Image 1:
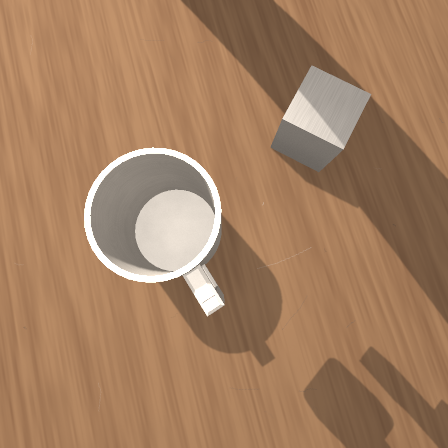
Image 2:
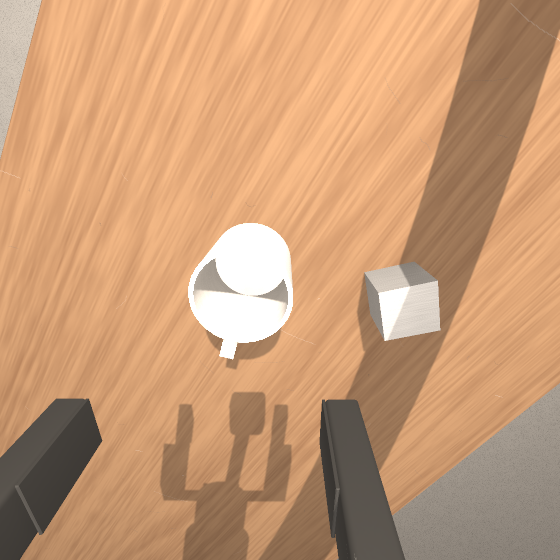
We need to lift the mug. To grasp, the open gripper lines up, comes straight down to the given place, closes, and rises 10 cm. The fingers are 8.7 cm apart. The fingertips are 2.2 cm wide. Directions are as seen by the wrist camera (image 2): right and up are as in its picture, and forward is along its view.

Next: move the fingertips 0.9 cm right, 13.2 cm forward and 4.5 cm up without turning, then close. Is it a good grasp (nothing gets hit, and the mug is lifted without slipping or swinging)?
No.
